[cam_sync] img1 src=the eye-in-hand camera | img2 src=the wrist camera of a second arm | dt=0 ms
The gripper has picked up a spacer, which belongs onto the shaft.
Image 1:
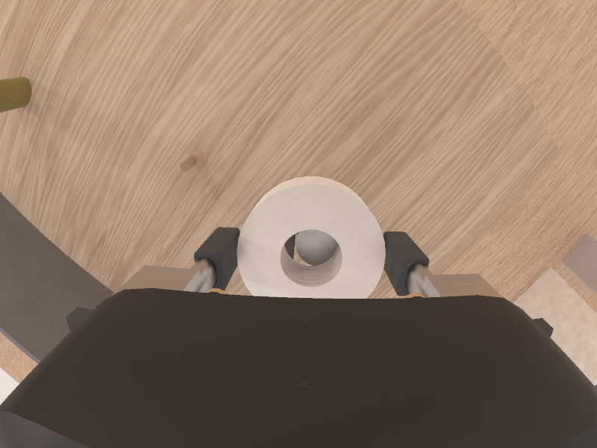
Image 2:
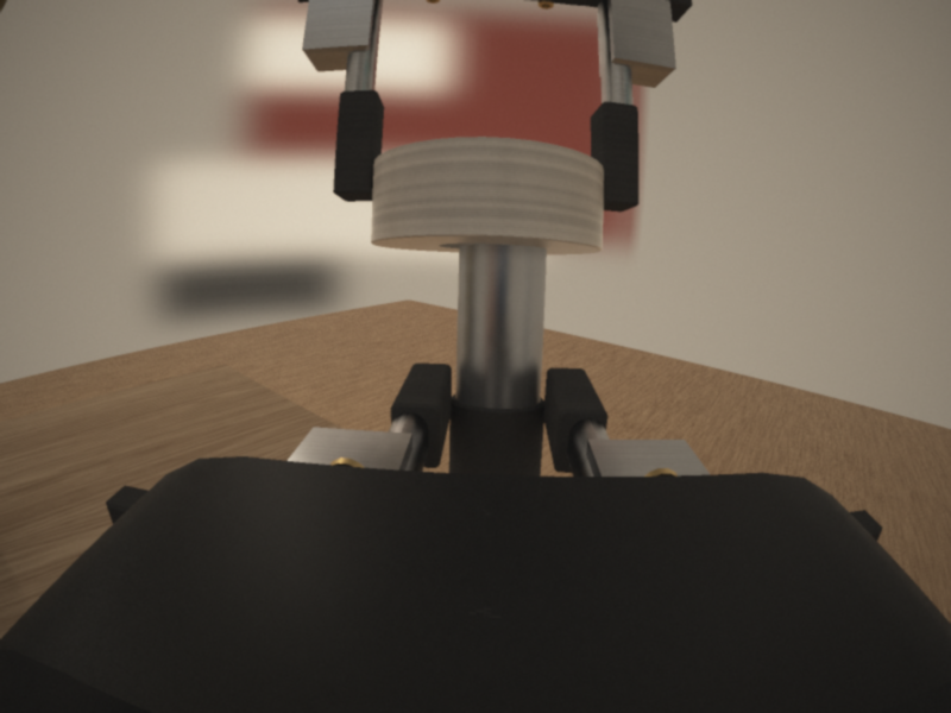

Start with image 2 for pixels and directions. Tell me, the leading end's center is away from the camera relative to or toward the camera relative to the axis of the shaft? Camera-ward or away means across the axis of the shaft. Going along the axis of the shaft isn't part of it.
away
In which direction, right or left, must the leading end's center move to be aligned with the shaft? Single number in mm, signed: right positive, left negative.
4
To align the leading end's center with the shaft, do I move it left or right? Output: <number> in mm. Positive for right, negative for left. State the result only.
4
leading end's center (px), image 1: [311, 241]
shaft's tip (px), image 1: [320, 244]
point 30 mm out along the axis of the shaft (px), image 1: [322, 275]
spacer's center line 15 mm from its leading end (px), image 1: [311, 254]
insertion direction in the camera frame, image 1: [0.03, -0.29, 0.96]
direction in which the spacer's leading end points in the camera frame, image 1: [0.03, -0.29, 0.96]
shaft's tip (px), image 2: [503, 247]
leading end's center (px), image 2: [486, 247]
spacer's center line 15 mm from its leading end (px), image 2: [488, 185]
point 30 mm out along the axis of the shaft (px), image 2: [506, 127]
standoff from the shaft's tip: 0 mm
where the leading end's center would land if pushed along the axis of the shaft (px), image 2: [486, 247]
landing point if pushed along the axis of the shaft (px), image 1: [311, 241]
